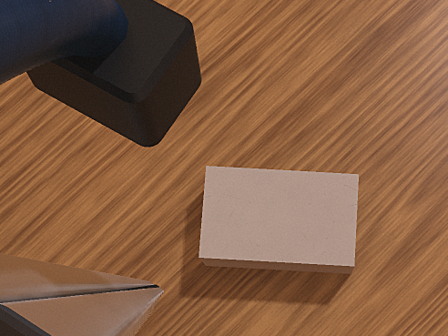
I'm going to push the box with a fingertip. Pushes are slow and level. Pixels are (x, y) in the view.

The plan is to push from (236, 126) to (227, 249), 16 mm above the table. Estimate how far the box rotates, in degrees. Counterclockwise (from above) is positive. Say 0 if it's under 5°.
49
